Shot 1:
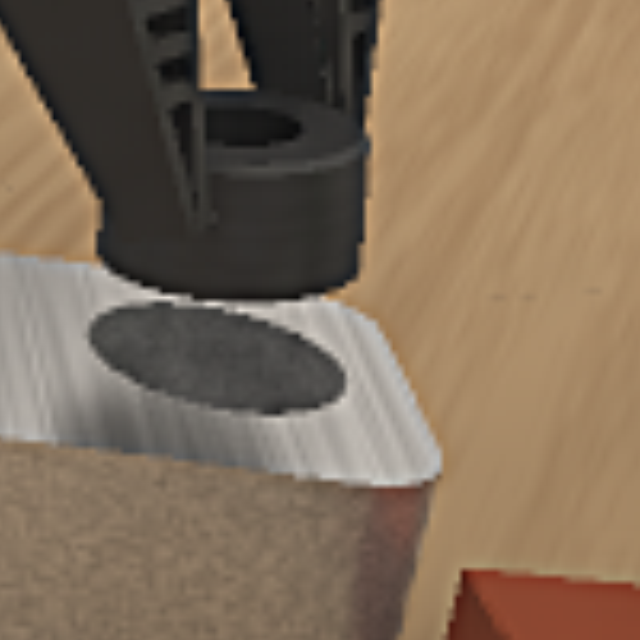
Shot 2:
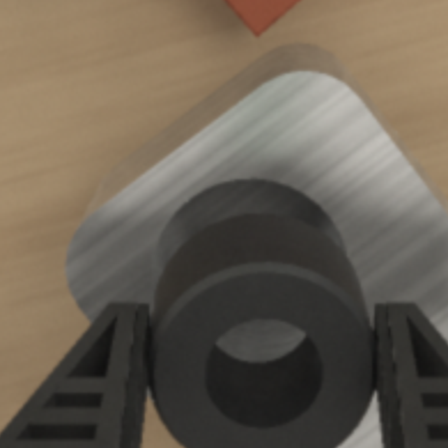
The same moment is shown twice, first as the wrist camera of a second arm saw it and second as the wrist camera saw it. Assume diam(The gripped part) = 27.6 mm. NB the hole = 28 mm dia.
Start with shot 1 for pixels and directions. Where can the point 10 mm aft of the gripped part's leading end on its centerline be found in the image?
(233, 168)

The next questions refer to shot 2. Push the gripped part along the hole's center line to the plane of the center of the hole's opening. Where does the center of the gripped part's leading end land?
(258, 281)

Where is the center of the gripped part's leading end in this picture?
(258, 312)

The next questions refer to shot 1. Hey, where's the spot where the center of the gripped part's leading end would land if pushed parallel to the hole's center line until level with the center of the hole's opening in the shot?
(206, 357)

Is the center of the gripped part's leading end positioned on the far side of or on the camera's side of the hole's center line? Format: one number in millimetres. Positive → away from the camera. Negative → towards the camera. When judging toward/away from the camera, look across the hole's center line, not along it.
-0.8

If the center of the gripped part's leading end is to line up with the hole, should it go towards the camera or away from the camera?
away

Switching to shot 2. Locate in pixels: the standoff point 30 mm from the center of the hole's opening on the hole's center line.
(248, 365)

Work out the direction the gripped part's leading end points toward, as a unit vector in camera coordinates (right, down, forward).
[-0.05, -0.18, 0.98]

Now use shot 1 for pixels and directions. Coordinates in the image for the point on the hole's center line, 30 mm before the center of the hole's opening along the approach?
(272, 98)

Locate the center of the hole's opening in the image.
(216, 356)

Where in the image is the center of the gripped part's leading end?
(227, 256)

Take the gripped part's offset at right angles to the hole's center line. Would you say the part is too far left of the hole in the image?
Yes

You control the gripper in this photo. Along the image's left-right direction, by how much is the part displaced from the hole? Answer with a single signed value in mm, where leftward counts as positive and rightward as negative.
+1.0 mm

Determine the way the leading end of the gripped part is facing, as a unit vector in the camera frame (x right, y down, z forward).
[0.02, 0.95, 0.32]

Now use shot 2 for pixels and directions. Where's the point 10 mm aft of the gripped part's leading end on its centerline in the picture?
(262, 353)

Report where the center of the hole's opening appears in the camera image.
(250, 276)
